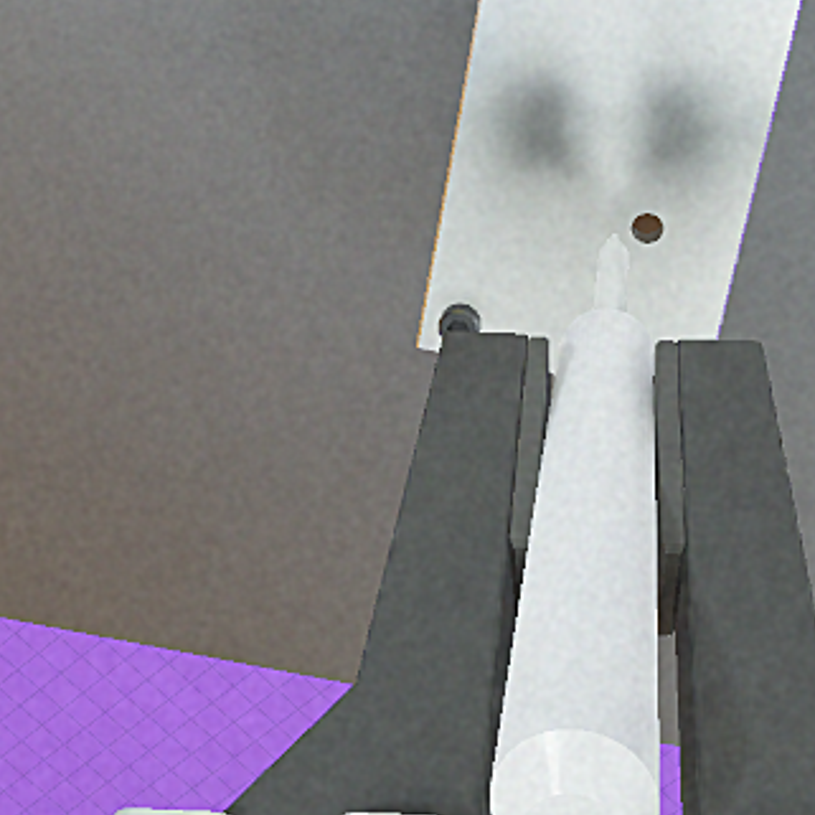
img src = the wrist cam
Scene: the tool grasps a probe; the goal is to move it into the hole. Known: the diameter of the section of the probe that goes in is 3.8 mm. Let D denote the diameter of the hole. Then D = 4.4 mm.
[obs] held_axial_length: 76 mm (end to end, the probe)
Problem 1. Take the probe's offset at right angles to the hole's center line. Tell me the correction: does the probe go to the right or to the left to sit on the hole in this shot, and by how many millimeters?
To the right, 4.4 millimeters
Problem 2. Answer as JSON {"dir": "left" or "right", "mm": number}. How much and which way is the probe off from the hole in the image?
{"dir": "left", "mm": 4.4}
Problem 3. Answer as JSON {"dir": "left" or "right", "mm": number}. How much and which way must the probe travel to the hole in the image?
{"dir": "right", "mm": 4.4}
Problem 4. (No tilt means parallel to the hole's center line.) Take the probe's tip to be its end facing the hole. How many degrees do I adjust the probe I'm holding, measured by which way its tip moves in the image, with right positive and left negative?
-1.7°
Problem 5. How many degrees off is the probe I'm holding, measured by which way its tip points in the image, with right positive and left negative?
1.7°
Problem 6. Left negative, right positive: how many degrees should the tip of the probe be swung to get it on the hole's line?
-1.7°
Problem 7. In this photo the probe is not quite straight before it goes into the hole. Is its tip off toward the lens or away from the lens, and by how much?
Away from the lens, 2.6°
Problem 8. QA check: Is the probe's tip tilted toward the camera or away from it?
The tip is tilted 2.6° away from the camera.
